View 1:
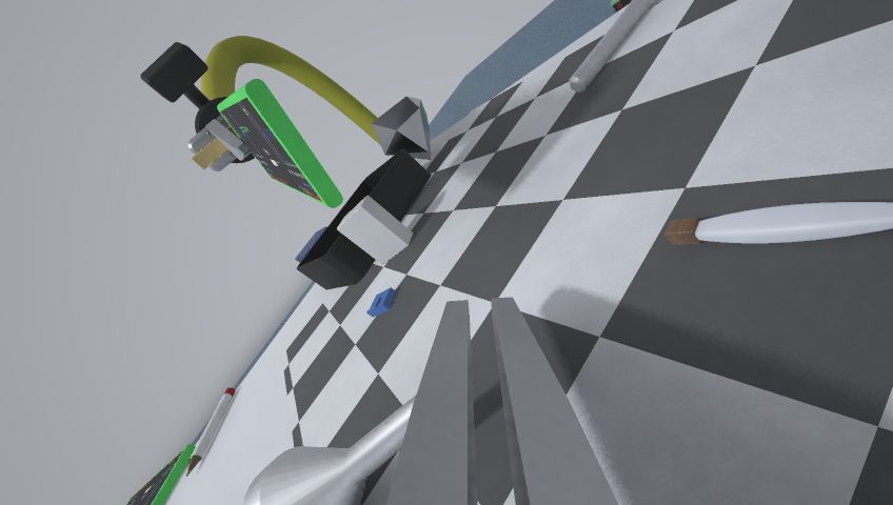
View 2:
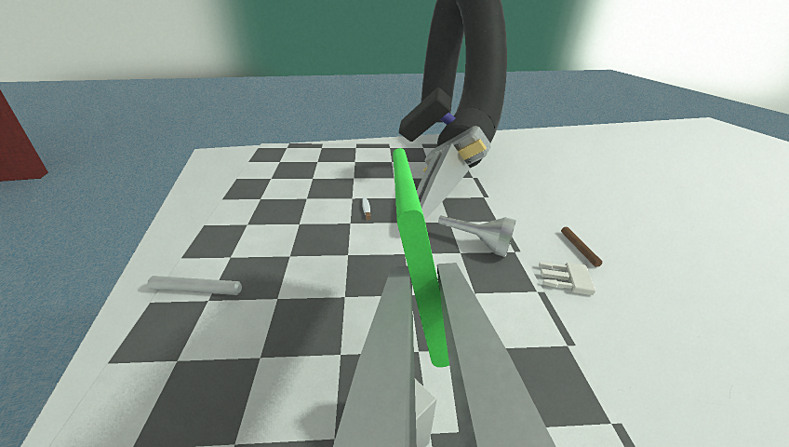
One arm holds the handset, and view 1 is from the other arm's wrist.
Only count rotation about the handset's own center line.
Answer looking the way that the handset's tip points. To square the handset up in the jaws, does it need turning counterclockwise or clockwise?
Clockwise

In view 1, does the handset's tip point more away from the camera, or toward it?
Toward

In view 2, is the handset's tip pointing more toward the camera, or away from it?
Away

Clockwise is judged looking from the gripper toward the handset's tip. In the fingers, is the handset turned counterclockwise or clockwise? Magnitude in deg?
Counterclockwise, 8°

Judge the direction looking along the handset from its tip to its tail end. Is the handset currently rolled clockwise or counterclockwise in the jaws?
Clockwise
